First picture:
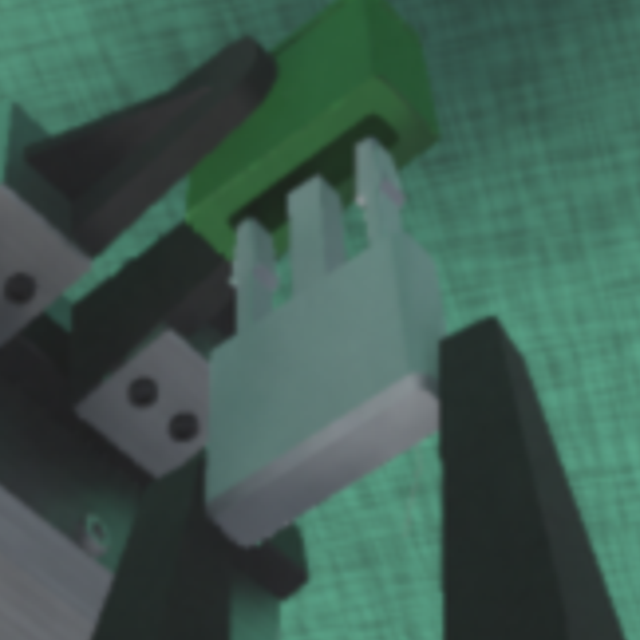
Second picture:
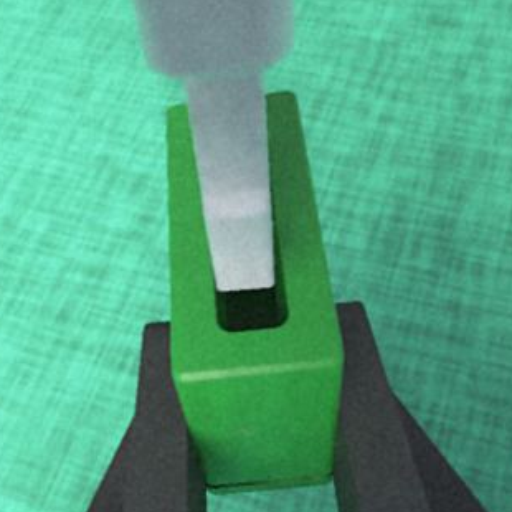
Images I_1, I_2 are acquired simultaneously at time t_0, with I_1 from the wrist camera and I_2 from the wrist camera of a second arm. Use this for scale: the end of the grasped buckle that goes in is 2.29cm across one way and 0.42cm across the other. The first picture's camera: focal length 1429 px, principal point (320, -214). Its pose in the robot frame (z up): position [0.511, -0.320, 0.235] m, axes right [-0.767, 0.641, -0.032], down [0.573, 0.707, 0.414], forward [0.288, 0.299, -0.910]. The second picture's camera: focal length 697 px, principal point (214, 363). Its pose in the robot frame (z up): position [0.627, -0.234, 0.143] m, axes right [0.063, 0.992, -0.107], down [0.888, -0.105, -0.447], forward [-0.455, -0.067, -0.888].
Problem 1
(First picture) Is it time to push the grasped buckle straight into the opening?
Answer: Yes. It's lined up and straight, so slide it straight in.
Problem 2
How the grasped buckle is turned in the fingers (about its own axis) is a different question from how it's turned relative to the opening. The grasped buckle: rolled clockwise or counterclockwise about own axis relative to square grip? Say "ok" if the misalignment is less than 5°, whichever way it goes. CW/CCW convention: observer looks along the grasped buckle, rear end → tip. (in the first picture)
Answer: counterclockwise
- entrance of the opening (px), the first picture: (312, 180)
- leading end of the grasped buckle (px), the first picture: (314, 193)
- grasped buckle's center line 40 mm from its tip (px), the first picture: (331, 459)
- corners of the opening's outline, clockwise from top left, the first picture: (222, 220), (374, 109), (403, 138), (252, 247)
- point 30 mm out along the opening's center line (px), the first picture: (323, 361)
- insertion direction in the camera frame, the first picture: [-0.04, -0.37, 0.93]
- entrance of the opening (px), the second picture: (242, 213)
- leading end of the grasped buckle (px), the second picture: (240, 189)
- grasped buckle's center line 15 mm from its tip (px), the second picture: (223, 14)
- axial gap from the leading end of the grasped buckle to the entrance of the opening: 3 mm
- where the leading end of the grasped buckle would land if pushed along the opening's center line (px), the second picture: (242, 212)
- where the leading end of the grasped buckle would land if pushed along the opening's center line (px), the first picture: (313, 179)
